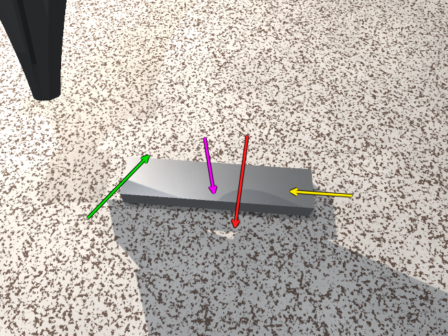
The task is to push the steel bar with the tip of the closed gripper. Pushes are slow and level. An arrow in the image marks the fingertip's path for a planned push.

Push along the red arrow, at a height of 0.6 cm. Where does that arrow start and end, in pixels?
From [247, 136] to [235, 226]

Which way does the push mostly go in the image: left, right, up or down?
down

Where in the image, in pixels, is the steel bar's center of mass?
[216, 185]

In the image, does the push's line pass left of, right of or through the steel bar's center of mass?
Right of it

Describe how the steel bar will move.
It slides, and turns clockwise by about 40° (seen from above).
